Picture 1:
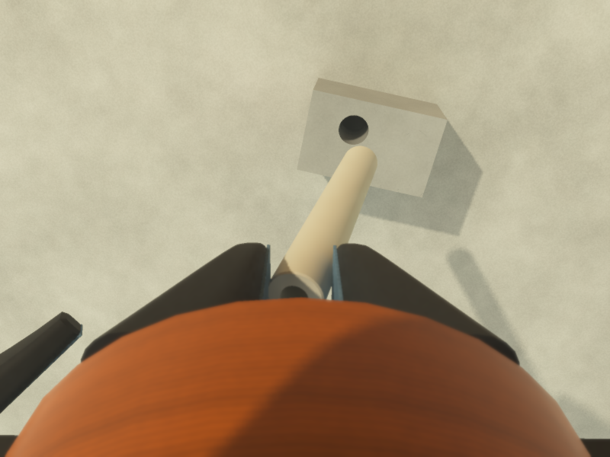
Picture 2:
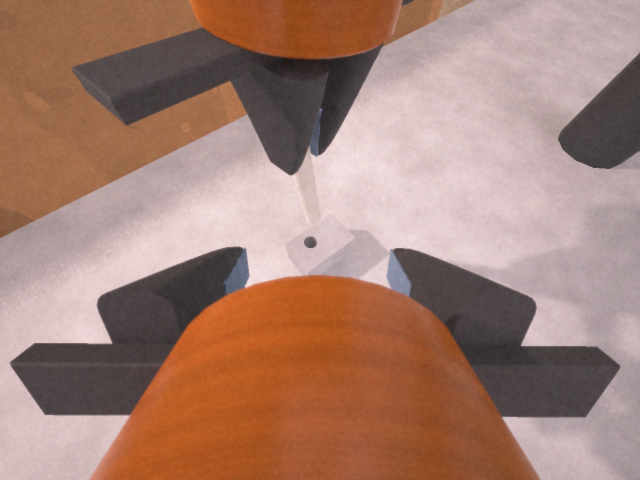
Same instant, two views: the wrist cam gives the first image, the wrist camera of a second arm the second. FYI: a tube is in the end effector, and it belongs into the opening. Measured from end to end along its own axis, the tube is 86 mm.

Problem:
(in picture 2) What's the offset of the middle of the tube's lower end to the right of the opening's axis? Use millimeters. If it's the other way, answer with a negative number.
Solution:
3.3

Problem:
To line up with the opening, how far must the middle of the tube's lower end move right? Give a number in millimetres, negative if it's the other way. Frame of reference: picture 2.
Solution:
-3.3

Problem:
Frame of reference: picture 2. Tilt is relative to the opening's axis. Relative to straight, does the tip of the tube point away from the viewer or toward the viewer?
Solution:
away

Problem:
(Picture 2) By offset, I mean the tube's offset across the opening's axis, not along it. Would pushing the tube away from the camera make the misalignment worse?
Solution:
Yes

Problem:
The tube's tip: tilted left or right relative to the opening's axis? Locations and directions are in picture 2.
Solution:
right

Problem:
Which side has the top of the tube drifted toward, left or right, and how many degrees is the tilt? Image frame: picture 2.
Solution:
Left, 5°

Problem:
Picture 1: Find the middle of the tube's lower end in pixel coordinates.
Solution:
(360, 162)

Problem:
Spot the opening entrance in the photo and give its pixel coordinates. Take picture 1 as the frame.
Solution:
(353, 130)

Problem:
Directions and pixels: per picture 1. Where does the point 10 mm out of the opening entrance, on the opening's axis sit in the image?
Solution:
(353, 136)

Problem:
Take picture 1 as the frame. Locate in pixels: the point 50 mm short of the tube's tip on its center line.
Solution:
(331, 222)

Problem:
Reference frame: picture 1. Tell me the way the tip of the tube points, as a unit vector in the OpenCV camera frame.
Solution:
[0.24, -0.42, 0.87]

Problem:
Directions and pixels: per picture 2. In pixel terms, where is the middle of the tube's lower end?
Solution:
(314, 220)

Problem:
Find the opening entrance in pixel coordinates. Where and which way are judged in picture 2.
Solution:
(310, 242)

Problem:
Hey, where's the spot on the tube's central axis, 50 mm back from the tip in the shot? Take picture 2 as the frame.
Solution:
(306, 185)

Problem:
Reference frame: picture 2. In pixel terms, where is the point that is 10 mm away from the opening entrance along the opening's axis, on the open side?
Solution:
(310, 237)

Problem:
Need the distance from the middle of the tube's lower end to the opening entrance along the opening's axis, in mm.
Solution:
36.9 mm

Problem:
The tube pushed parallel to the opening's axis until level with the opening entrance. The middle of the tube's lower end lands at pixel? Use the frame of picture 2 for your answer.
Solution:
(314, 241)

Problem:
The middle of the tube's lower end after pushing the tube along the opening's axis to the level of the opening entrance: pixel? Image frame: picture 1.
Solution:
(360, 135)

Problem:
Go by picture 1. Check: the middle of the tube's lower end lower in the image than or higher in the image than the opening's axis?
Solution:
lower

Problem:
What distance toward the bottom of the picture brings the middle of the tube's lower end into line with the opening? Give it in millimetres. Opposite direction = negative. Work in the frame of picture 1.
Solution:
-2.0
